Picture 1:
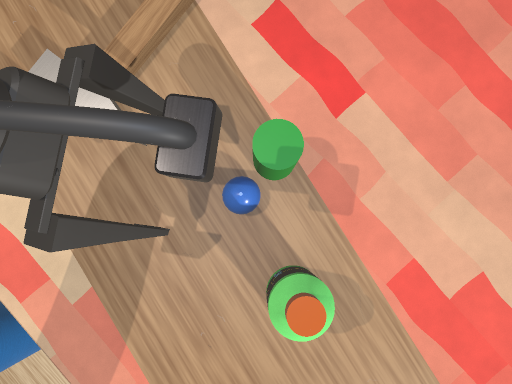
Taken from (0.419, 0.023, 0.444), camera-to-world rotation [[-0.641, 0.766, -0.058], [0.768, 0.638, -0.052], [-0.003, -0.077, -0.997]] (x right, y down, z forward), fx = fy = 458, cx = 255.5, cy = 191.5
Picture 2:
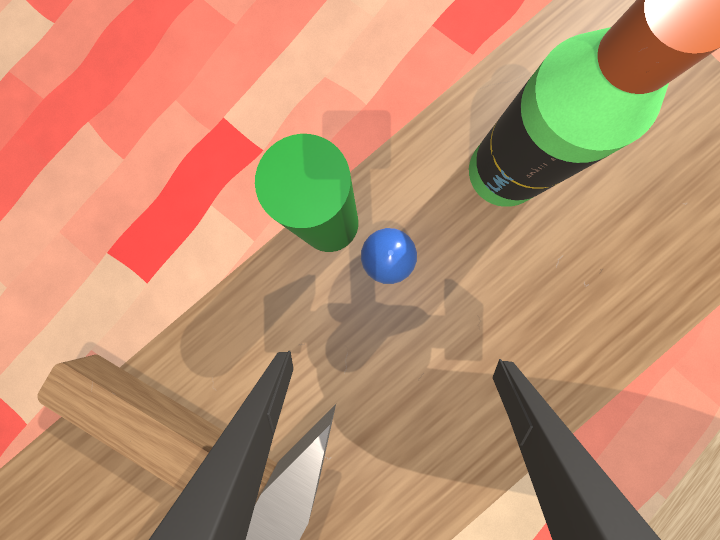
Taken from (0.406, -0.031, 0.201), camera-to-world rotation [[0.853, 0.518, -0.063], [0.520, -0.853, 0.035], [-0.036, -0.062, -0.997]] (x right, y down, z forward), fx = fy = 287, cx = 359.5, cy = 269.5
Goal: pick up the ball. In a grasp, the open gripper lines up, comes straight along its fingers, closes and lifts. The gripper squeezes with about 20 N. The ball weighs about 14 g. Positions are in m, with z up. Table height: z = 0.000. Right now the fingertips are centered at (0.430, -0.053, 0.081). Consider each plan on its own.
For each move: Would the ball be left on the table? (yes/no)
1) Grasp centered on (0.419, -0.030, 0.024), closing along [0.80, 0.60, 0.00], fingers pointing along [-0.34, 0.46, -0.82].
yes
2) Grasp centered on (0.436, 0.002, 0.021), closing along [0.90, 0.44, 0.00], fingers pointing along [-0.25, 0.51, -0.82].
yes
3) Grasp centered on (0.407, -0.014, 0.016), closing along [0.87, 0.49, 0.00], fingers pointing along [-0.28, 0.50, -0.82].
no
